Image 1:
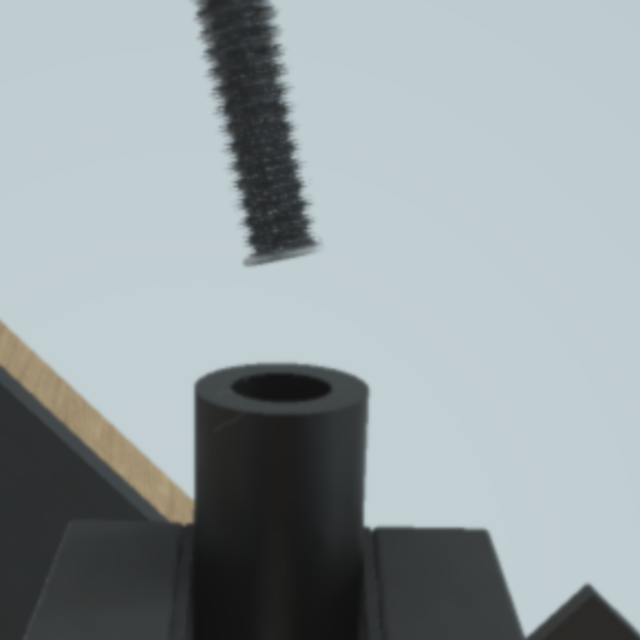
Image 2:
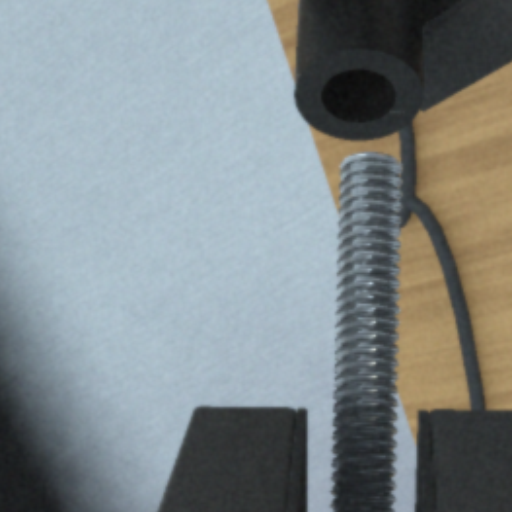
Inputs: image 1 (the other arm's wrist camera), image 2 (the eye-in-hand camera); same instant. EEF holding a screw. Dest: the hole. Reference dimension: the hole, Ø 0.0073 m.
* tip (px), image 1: (284, 258)
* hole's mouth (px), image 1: (281, 387)
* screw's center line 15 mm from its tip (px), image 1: (240, 37)
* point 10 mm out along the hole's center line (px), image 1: (284, 248)
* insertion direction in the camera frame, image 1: [-0.01, 0.92, 0.39]
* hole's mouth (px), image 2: (358, 96)
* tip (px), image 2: (371, 164)
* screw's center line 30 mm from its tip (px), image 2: (363, 476)
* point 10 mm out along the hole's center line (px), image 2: (357, 174)
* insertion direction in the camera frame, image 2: [0.04, -0.84, 0.54]
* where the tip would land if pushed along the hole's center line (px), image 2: (371, 88)
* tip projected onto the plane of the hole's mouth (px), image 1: (281, 394)

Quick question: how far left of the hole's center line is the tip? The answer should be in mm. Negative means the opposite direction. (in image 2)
-1.3

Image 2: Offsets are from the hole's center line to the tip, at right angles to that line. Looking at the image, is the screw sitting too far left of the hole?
No

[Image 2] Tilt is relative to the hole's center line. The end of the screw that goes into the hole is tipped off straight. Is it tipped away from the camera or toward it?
toward

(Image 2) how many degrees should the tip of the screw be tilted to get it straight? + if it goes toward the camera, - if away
-17°

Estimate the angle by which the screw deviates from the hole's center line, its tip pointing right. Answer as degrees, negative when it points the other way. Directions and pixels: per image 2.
1

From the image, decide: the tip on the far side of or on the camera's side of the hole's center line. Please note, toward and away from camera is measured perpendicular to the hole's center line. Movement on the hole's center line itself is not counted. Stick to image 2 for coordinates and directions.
camera's side

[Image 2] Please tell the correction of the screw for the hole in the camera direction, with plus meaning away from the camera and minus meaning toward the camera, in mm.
+1.1 mm
